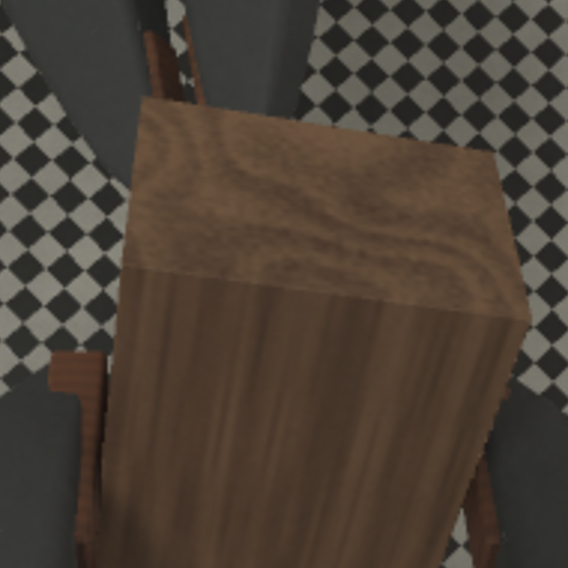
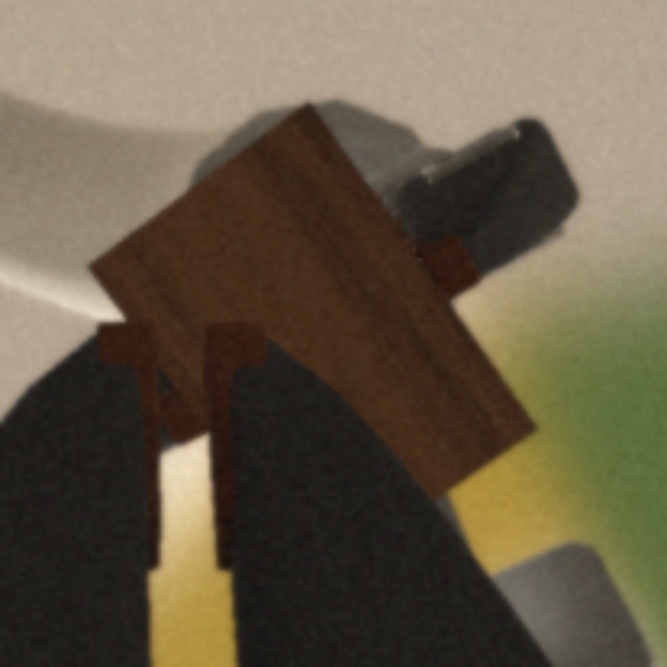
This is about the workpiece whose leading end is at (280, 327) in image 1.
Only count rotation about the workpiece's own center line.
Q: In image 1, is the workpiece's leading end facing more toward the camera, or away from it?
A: Away
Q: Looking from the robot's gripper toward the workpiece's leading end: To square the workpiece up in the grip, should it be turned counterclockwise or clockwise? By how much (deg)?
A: 7° counterclockwise
